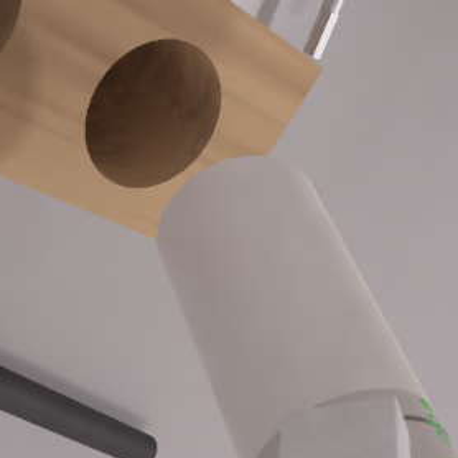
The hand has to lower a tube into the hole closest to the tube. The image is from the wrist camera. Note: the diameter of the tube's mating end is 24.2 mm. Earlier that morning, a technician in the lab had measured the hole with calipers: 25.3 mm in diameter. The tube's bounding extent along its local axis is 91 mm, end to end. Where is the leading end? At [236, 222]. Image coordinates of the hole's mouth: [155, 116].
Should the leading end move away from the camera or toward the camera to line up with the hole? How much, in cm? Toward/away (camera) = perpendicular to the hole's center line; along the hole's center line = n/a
away, 0.20 cm
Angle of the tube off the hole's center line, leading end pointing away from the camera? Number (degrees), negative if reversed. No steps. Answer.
8
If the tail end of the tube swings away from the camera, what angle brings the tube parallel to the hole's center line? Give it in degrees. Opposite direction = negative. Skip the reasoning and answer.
8
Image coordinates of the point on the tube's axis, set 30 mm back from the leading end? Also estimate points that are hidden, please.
[304, 370]
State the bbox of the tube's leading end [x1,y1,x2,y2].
[163, 159, 307, 279]
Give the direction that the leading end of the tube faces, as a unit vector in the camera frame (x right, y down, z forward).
[-0.33, -0.75, 0.57]
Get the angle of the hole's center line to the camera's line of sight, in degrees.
41°
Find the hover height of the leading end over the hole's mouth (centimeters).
2.96 cm
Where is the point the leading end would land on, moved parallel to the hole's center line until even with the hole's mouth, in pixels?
[132, 129]
